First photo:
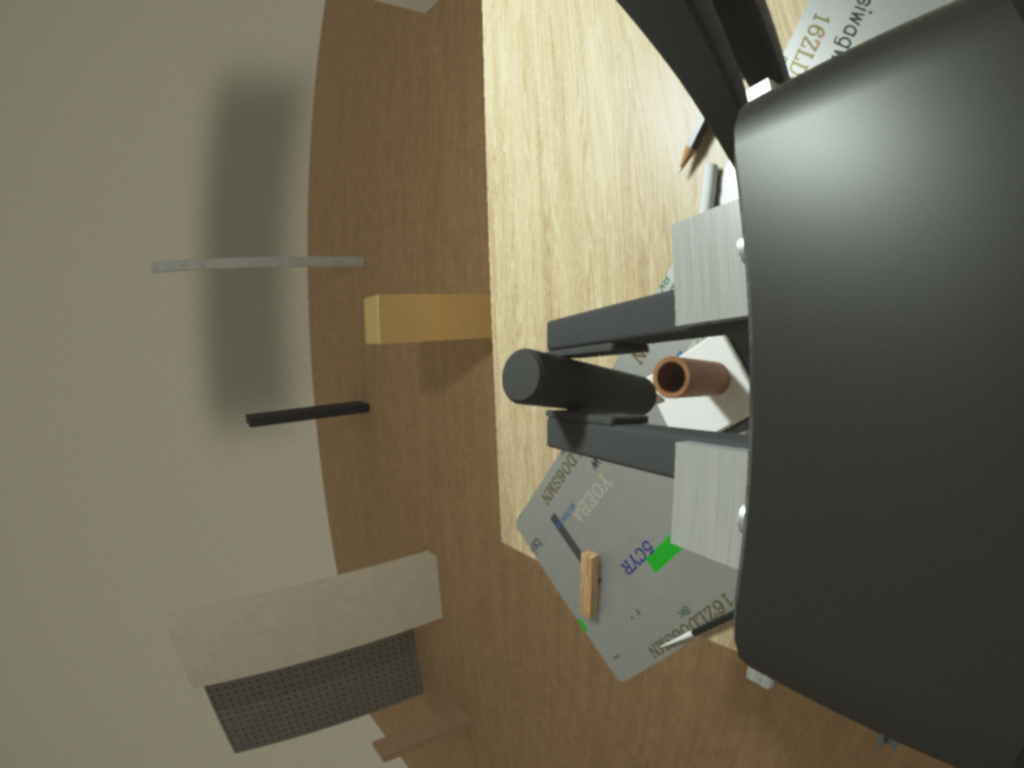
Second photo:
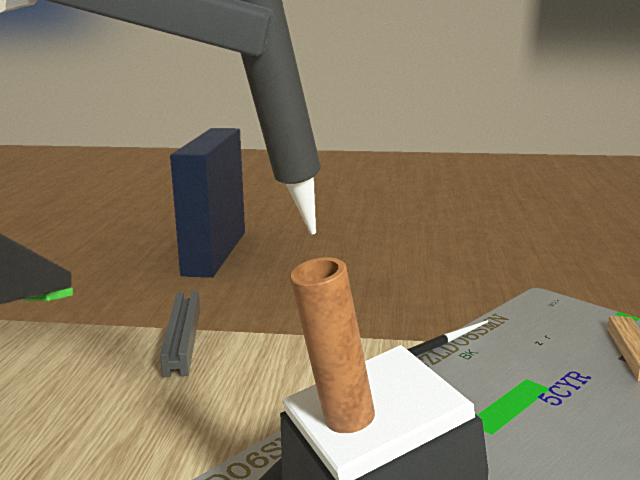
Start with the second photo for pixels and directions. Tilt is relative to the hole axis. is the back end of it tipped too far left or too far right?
left

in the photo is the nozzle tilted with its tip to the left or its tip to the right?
right

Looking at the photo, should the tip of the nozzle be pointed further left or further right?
It should be pointed further left.

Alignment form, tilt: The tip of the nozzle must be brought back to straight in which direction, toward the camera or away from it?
The tip must be brought back 5° toward the camera.

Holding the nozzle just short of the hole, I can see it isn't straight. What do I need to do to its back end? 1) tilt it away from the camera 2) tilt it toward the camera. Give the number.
1

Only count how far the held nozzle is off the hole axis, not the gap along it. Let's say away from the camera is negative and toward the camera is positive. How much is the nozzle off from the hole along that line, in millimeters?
-9 mm

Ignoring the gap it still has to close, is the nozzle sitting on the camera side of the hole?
No

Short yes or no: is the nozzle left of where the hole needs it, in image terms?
No

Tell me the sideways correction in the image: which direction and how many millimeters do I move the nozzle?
Left, 1 mm
